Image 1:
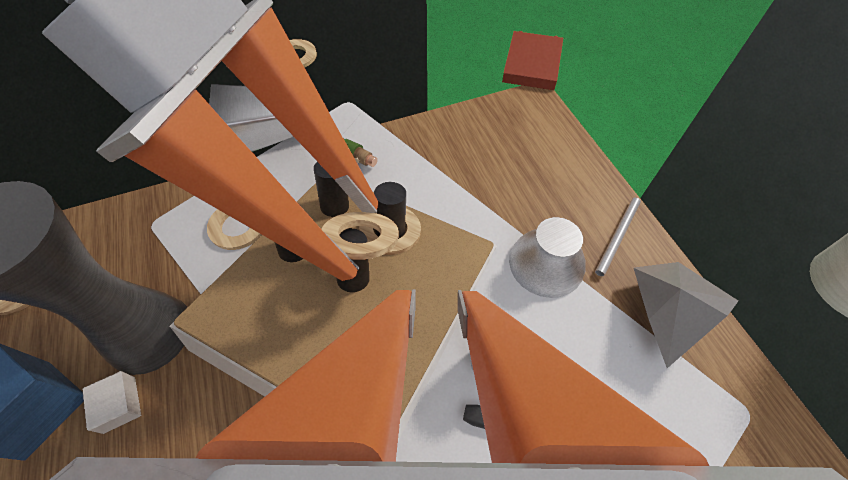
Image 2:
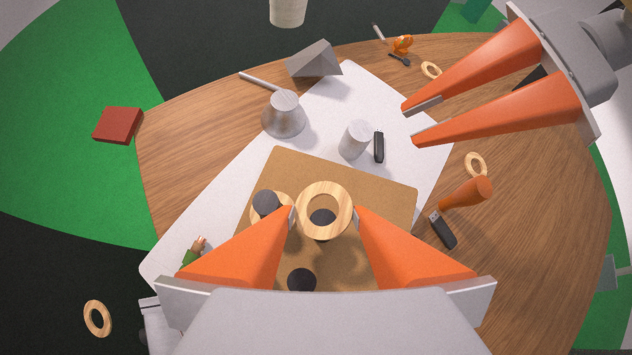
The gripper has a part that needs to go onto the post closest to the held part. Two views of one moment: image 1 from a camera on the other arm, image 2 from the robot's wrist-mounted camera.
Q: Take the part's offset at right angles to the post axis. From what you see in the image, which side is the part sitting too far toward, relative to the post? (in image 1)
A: The right

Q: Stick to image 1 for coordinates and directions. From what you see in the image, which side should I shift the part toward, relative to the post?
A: The left

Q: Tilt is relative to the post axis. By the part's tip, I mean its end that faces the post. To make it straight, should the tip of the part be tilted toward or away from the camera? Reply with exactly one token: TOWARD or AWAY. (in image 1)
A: AWAY

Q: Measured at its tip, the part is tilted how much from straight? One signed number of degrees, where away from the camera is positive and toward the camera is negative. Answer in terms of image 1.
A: -16.2°

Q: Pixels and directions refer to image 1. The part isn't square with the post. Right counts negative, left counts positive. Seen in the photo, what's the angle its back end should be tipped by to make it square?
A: 2.9°

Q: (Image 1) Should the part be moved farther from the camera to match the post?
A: Yes

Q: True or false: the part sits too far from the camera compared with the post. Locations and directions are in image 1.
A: False
